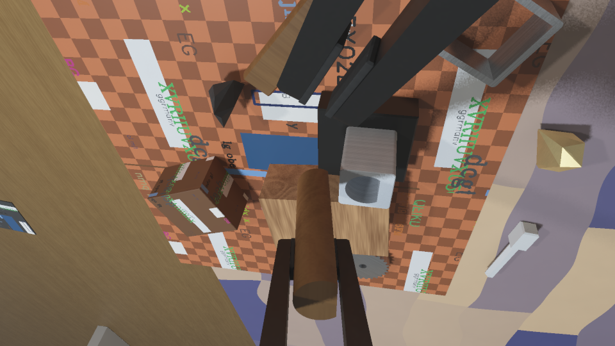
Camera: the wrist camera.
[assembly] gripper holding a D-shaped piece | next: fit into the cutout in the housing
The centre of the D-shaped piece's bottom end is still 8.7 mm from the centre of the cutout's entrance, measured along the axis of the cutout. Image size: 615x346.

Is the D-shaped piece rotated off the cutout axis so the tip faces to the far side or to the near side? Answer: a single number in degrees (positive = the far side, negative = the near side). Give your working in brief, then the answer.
If it were straight, the D-shaped piece would be seen about 50° from end-on
It's seen about 33° from end-on
Its rear end leans 50 - 33 = 17° to the near side, so its tip points to the far side
Final answer: 17
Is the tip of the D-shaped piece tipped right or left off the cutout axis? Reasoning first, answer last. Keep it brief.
Tip at (316, 185)
50 mm back along its center line: (319, 258)
If it were straight, that would be at (297, 280)
The difference has a component of 20.0 px right
At about 2.64 px/mm, that's 20.0 / 2.64 = 7.6 mm
Its rear end leans asin(7.6 / 50) = 9° that way, so its tip points left
Final answer: Left
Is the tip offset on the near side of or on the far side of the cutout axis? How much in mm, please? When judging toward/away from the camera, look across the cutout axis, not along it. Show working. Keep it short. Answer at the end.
Tip at (316, 185), cutout at (365, 190)
Gap along the axis ≈ 8.7 mm
Pushed straight in, it lands at (319, 171)
Its miss has a component of 11.7 px to the near side
Scale that way ≈ 1.34 px/mm
Offset = 11.7 / 1.34 = 8.7 mm
Final answer: 8.7 mm to the near side
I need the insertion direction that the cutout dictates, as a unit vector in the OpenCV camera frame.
[0.17, -0.73, 0.67]
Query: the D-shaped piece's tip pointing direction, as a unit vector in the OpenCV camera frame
[0.00, -0.51, 0.86]
